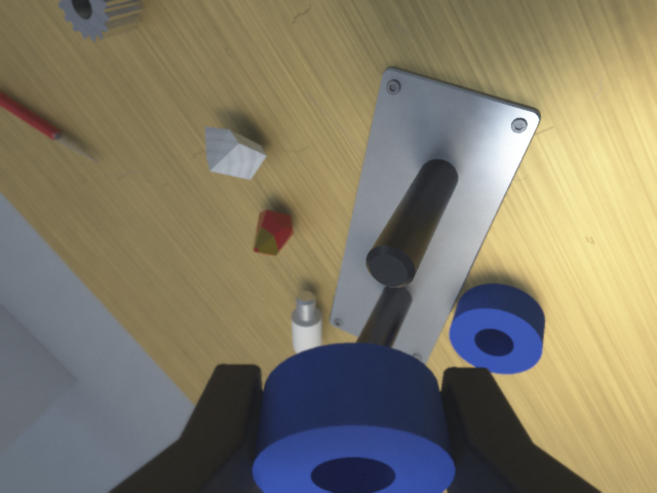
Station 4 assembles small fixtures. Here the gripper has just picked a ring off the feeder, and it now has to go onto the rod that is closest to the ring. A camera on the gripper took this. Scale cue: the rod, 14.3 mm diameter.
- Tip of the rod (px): [388, 270]
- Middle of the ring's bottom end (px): [350, 396]
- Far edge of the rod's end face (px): [381, 283]
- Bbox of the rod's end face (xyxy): [369, 254, 407, 286]
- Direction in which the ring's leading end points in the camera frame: [0.01, -0.64, 0.76]
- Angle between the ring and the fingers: 15°
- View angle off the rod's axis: 42°
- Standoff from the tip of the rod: 40.6 mm
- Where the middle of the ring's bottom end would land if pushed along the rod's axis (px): [407, 277]
